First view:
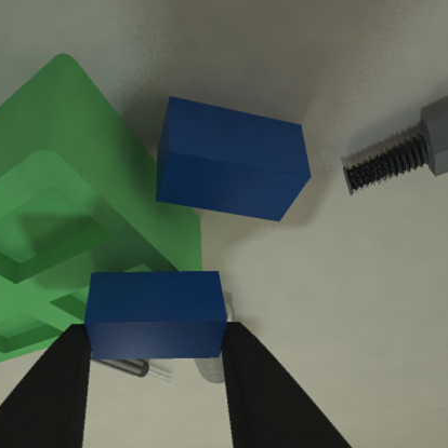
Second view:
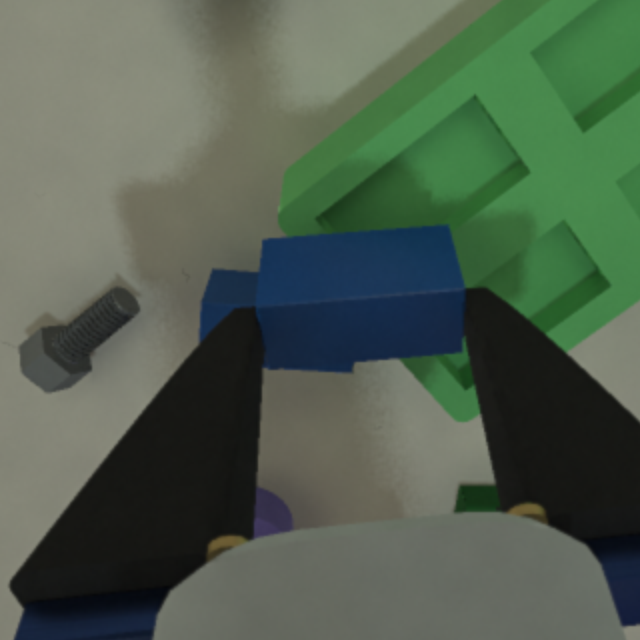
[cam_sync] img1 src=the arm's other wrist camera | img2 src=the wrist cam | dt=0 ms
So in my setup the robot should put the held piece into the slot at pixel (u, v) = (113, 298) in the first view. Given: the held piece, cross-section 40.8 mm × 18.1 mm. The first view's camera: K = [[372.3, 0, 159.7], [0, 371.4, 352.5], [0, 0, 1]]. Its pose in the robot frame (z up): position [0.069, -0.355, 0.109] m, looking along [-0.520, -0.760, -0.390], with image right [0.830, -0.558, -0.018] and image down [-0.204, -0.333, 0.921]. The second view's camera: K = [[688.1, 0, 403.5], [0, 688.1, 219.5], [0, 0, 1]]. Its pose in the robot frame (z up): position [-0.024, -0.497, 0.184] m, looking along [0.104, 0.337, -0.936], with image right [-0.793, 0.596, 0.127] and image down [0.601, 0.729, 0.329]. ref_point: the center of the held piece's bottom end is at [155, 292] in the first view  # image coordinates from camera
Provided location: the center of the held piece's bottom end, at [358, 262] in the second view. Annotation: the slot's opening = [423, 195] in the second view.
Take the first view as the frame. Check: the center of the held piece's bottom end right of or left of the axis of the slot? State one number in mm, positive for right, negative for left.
15
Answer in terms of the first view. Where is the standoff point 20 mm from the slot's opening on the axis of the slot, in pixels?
[109, 347]
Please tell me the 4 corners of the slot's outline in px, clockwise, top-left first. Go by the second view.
[314, 218], [475, 94], [531, 172], [376, 289]
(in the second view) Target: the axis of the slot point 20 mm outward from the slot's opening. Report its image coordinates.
[439, 224]
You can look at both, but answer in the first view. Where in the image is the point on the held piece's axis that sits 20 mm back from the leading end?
[156, 336]
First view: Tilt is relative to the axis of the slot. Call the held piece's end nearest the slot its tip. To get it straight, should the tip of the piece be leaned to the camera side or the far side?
Lean it 16° to the camera side.
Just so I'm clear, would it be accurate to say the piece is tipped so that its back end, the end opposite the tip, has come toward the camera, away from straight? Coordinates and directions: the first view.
Yes
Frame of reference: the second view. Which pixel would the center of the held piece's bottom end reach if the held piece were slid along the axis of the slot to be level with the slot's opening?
[357, 254]
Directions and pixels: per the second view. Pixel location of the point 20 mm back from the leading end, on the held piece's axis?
[363, 324]
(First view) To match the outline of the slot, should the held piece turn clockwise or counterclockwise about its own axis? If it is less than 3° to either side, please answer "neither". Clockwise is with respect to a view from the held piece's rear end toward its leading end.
Counterclockwise
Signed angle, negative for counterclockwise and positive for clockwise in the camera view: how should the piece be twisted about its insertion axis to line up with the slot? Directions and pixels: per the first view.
-34°
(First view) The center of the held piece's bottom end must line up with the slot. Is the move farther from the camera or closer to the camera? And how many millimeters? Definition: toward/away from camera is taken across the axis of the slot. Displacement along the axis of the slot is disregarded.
Farther, 15 mm
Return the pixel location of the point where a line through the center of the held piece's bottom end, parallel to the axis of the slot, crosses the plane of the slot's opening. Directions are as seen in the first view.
[155, 279]
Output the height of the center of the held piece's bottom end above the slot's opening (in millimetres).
5 mm
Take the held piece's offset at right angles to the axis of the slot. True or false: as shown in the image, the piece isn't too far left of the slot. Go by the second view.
False
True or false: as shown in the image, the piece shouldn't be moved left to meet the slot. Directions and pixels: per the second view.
True
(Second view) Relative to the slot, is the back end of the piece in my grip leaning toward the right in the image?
No
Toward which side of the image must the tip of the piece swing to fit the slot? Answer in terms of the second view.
Left
